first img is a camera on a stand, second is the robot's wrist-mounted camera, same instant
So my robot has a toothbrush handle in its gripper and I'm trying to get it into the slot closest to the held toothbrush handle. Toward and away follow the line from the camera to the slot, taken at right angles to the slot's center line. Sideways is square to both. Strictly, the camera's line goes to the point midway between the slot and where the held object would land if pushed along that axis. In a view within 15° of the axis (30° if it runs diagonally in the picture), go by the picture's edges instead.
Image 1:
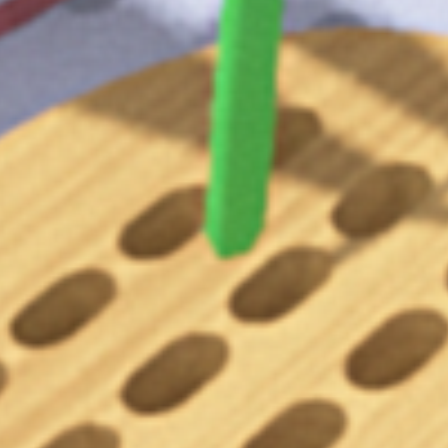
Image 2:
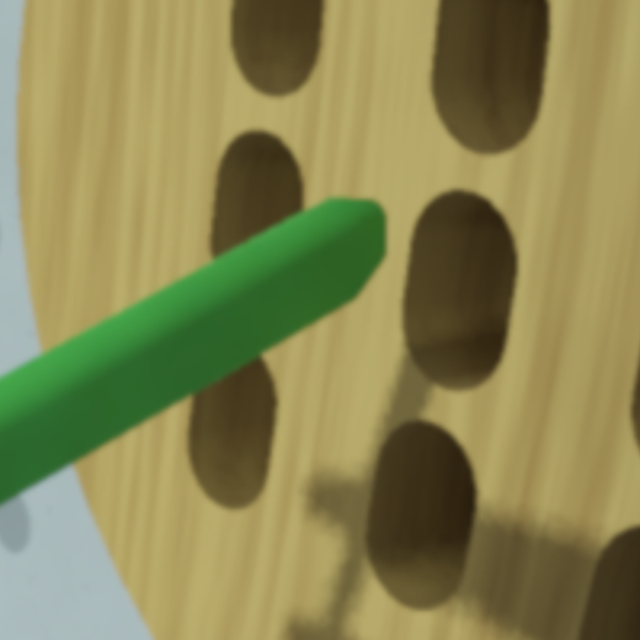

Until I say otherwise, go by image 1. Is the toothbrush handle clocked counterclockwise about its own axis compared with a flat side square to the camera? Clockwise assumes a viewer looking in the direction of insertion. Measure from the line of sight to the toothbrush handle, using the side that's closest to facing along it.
yes

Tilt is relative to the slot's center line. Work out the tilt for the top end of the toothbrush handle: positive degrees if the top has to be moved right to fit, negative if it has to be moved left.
-19°

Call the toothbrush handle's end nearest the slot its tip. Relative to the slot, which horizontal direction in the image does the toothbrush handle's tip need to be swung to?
Right

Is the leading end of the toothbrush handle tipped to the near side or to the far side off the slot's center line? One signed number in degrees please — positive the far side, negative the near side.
-9

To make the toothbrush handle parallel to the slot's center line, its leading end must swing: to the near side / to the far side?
far side

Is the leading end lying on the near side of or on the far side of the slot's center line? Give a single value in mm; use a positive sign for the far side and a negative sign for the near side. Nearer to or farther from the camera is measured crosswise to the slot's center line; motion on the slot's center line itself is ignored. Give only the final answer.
-3

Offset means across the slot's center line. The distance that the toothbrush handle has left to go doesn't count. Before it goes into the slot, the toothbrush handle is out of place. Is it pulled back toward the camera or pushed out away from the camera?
Pulled back

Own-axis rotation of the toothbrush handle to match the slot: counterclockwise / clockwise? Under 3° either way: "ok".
counterclockwise

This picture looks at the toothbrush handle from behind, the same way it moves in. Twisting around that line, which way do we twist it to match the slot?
Counterclockwise.
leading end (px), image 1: [233, 253]
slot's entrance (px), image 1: [281, 284]
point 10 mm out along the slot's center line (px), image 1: [265, 236]
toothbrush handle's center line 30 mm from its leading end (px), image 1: [247, 71]
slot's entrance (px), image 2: [457, 291]
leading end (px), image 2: [375, 230]
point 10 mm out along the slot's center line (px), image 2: [382, 298]
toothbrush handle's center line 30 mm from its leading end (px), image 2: [88, 392]
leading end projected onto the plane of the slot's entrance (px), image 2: [465, 225]
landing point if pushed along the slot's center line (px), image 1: [253, 309]

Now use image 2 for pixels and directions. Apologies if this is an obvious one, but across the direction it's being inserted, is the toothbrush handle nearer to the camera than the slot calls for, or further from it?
nearer
